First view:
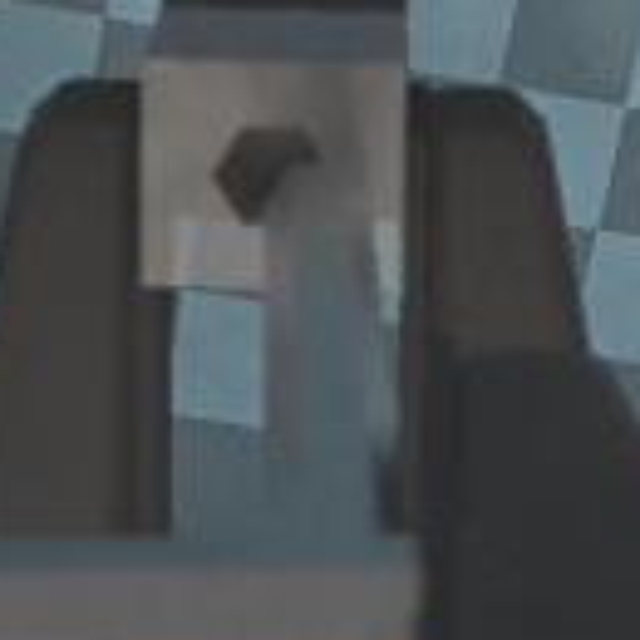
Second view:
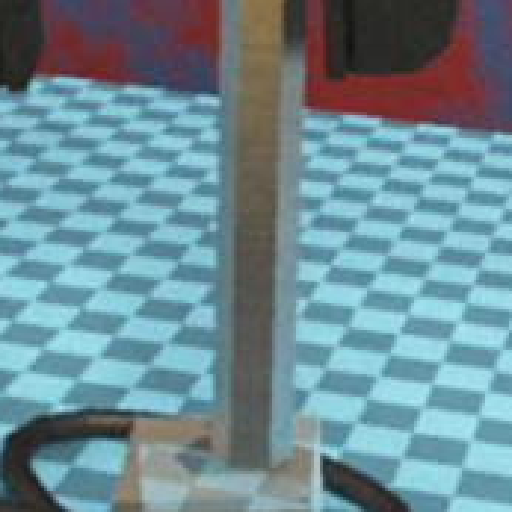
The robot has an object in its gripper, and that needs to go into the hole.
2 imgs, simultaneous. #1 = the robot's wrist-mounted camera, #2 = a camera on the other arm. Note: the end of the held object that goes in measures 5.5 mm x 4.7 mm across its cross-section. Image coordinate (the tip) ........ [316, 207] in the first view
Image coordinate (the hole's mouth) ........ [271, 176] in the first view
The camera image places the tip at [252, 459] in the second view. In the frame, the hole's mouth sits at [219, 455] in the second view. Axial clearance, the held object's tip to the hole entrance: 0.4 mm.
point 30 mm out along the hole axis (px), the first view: [223, 470]
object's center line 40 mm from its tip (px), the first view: [336, 557]
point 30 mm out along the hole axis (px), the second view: [192, 34]
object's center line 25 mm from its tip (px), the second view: [261, 101]
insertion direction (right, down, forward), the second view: [0.02, 0.94, 0.33]
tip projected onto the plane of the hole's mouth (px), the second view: [252, 464]
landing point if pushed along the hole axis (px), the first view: [317, 204]

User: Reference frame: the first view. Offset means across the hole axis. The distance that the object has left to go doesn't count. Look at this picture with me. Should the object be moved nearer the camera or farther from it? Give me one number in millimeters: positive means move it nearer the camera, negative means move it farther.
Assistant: +1 mm

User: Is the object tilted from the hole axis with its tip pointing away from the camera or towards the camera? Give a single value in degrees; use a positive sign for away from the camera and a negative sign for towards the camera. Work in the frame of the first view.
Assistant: 5

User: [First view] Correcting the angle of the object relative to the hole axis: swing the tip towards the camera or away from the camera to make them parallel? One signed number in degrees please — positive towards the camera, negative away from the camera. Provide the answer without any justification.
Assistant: 5

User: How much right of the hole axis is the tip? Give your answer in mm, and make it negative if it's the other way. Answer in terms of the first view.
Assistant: 3

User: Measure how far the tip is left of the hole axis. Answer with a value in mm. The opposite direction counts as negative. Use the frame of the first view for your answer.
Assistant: -3

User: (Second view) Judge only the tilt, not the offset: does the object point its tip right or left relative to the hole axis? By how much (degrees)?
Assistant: left, 4°

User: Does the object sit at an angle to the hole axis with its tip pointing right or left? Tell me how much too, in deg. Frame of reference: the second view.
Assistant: left, 4°
